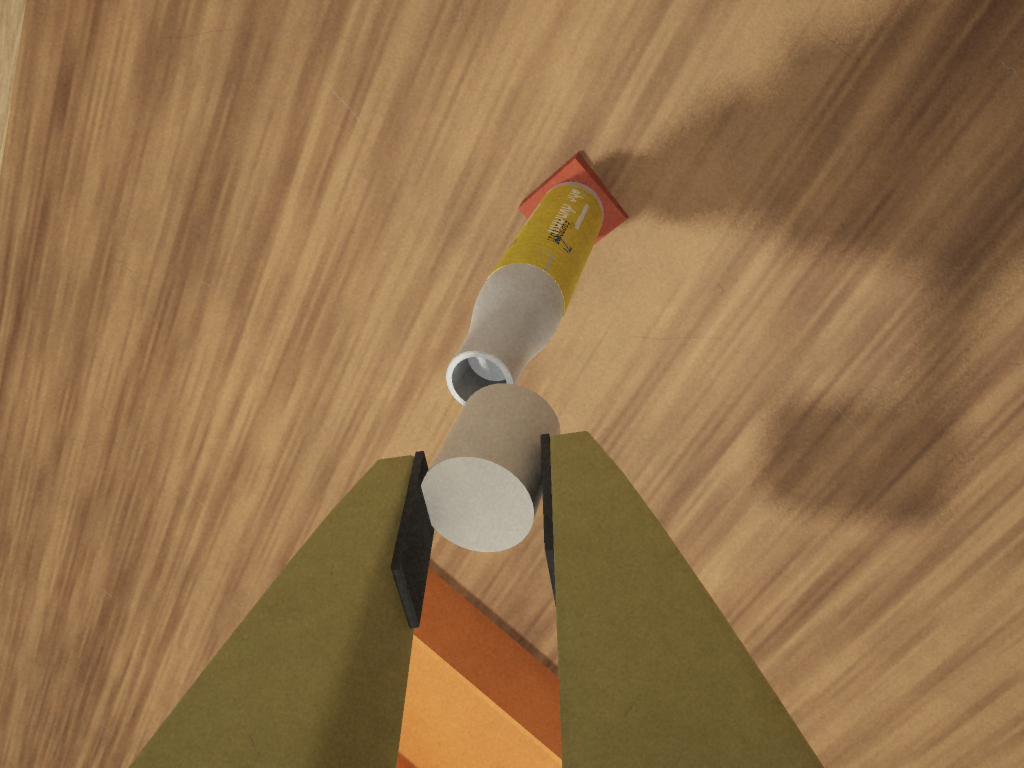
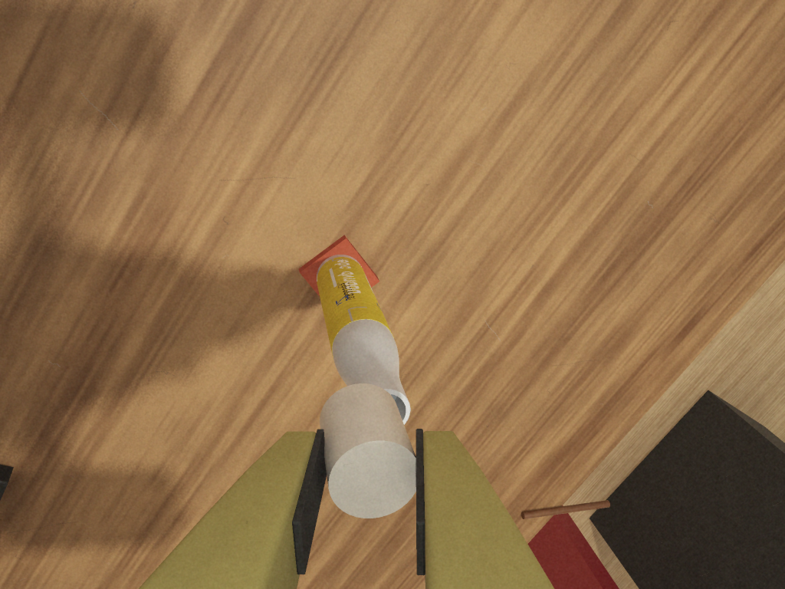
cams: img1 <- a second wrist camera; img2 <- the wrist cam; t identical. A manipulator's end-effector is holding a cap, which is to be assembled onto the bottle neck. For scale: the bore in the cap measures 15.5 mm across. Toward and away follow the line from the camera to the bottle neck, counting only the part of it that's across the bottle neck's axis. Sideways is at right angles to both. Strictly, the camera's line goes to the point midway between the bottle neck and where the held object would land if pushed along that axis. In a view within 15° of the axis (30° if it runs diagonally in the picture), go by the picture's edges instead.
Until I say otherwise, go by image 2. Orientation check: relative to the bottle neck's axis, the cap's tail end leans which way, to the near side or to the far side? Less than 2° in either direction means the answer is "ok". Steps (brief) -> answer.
If it were straight, the cap would be seen about 33° from end-on
It's seen about 33° from end-on
Its tail end leans 33 - 33 = 0°
Answer: ok

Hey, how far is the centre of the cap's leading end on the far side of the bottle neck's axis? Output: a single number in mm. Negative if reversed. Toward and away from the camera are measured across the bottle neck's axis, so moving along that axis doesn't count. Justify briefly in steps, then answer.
Image 2: leading end at (359, 418), bottle neck at (384, 412)
Image 1: leading end at (510, 427), bottle neck at (479, 382)
Let g be the gap along the axis, d the offset away from image 2's camera, and s the offset to the right in image 2
s ≈ -6.8 mm
In image 2 it looks -0.9 mm out along the axis: 0.54 g + 0.84 d + 0.03 s = -0.9
In image 1 it looks 4.7 mm out along the axis: 0.55 g - 0.56 d + 0.62 s = 4.7
Solving: g = 9.3 mm, d = -6.8 mm
Answer: -6.8

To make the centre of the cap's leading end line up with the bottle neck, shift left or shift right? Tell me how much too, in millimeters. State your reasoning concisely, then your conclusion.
Leading end at (359, 418), bottle neck at (384, 412)
Gap along the axis ≈ 9.4 mm
Pushed straight on, it lands at (354, 399)
Its miss has a component of 25.4 px left
Scale that way ≈ 3.74 px/mm
Offset = 25.4 / 3.74 = 6.8 mm
Answer: Right, 6.8 mm

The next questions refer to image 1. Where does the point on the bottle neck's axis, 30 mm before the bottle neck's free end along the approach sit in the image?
(433, 465)

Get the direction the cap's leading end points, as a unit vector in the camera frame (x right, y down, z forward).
[0.22, -0.49, 0.84]

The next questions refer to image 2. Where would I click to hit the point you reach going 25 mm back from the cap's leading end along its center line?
(374, 479)

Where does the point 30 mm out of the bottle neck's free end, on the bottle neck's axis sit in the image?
(407, 481)

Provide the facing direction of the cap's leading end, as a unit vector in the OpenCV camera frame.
[-0.19, -0.35, 0.92]

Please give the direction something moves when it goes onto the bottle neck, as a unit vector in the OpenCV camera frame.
[-0.19, -0.35, 0.92]

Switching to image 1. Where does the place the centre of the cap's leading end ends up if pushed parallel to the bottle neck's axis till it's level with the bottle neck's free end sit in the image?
(521, 403)

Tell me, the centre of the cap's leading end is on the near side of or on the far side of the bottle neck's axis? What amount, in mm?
Far side, 0.1 mm

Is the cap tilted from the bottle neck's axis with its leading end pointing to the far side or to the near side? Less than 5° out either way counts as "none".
none
